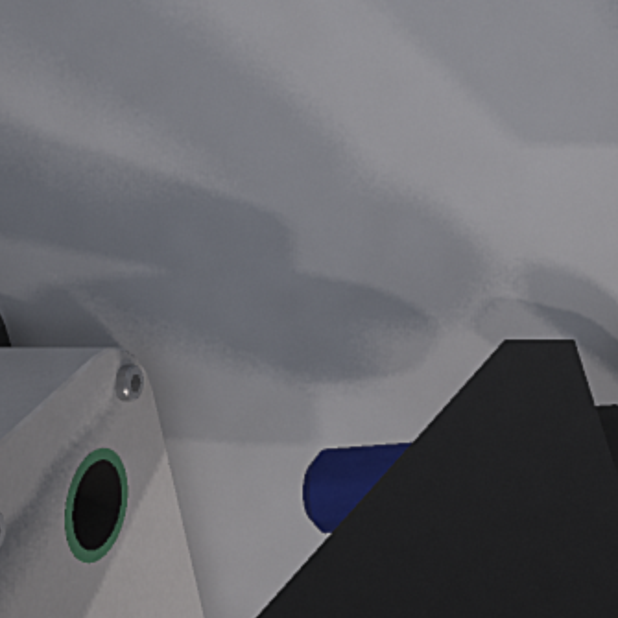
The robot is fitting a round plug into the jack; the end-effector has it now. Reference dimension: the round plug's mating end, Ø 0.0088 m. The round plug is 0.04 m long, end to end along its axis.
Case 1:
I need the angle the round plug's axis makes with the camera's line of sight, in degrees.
68 degrees
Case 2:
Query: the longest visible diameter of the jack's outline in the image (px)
92 px
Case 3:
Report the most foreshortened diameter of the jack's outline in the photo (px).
47 px
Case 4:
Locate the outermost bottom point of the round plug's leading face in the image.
(313, 521)
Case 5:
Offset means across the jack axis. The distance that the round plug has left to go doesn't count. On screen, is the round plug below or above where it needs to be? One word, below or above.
above
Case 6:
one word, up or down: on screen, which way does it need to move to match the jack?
down
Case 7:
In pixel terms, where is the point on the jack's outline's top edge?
(103, 459)
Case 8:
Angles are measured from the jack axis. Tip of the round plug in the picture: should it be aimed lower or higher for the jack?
higher
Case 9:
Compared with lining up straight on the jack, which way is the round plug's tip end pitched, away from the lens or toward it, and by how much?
Away from the lens, 5°
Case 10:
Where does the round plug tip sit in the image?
(314, 491)
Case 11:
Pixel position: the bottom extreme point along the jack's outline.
(91, 550)
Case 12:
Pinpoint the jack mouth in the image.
(98, 504)
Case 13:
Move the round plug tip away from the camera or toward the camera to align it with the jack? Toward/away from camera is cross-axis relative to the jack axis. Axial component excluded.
Away
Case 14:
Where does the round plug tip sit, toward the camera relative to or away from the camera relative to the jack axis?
Toward
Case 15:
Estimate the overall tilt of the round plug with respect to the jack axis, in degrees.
6 degrees
